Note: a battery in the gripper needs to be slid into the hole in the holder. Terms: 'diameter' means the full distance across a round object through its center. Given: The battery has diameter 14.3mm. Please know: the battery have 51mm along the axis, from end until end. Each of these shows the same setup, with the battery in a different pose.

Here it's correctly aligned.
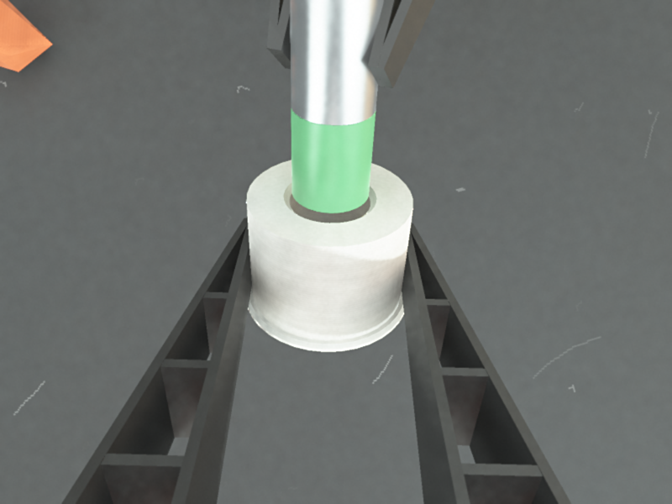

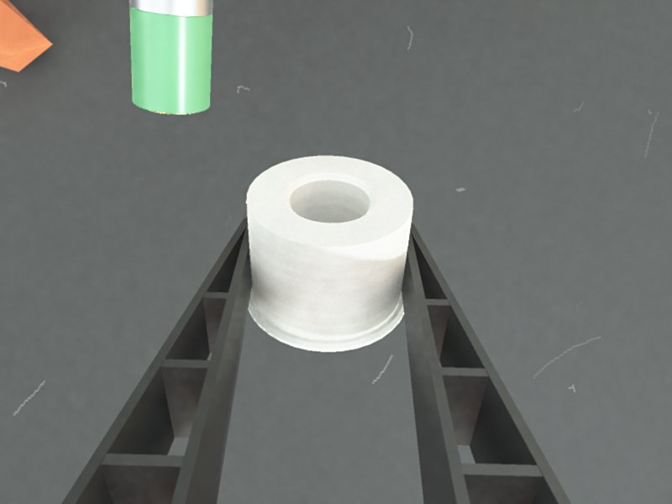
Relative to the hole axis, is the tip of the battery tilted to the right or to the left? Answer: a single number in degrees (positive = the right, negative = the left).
-6.5
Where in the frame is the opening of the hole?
(330, 196)

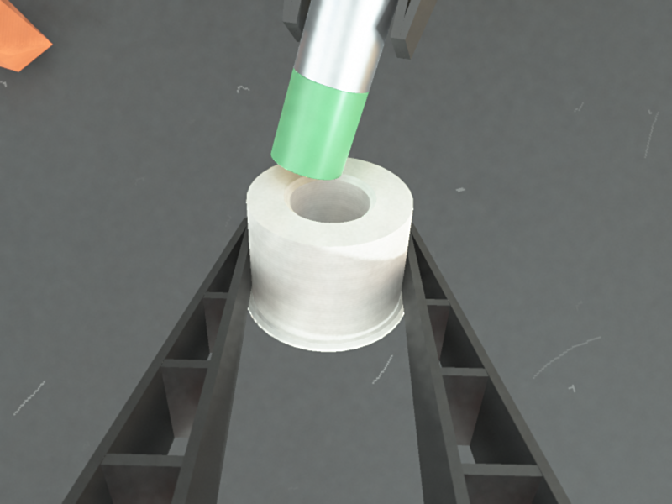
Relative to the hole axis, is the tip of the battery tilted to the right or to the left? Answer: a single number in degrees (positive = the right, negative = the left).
-14.9
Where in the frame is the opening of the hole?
(330, 196)

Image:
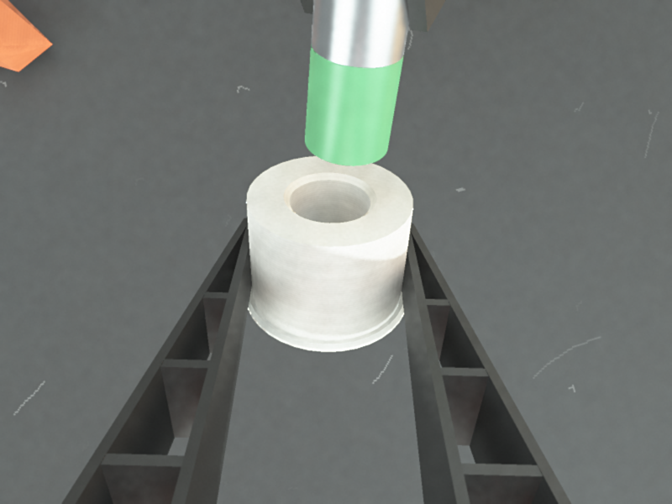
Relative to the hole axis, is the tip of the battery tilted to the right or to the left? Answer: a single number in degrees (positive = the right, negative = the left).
-3.1
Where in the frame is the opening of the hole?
(330, 196)

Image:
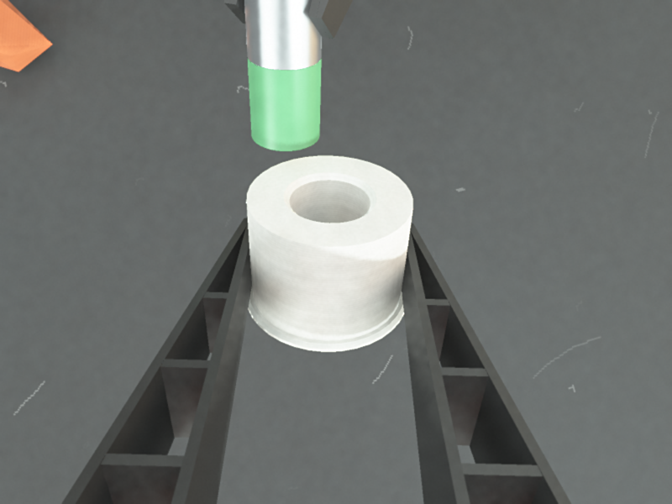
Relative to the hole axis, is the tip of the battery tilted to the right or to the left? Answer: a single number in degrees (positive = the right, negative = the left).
0.0
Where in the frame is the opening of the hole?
(330, 196)

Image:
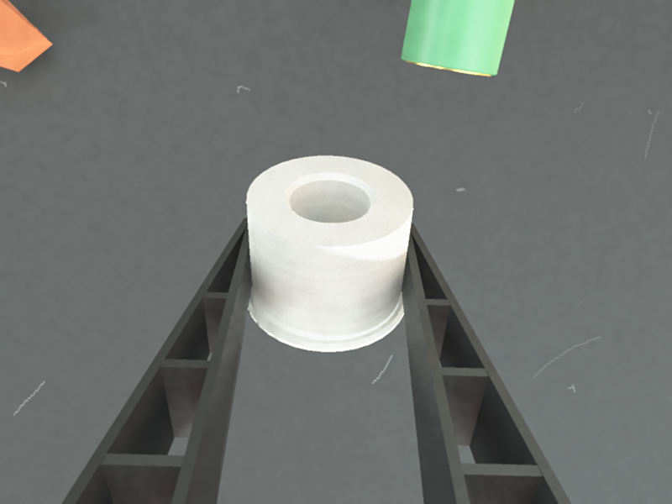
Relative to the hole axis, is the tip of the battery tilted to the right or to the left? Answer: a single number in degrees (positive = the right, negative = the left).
-5.1
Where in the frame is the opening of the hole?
(330, 196)

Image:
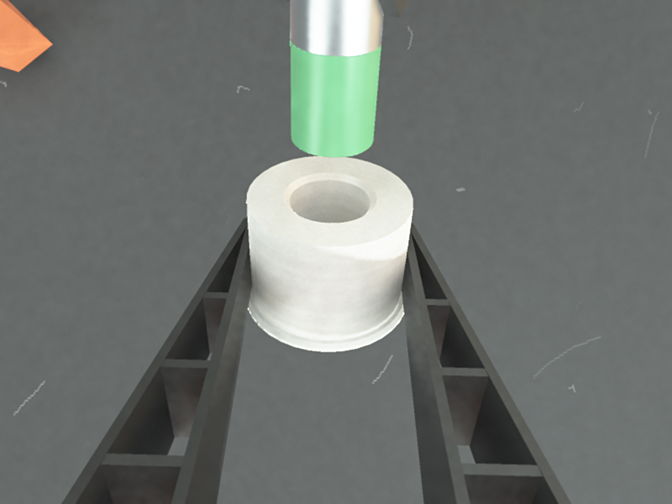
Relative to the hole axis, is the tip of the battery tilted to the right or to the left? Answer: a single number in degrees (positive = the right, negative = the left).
0.0
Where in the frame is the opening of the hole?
(330, 196)

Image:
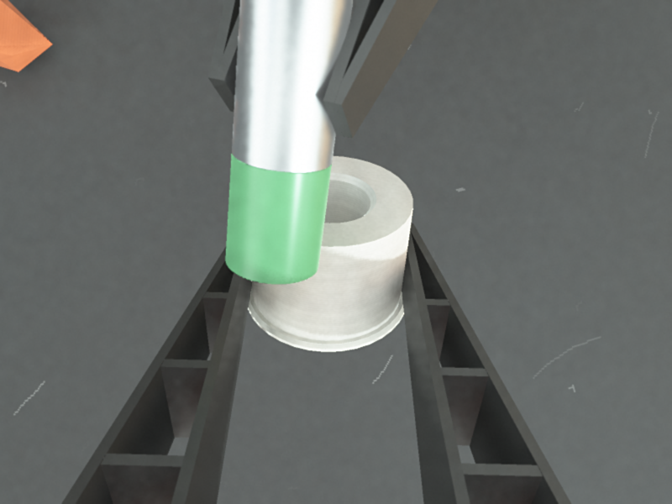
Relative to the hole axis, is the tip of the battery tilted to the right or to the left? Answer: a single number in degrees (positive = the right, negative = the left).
-5.7
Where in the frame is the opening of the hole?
(330, 196)
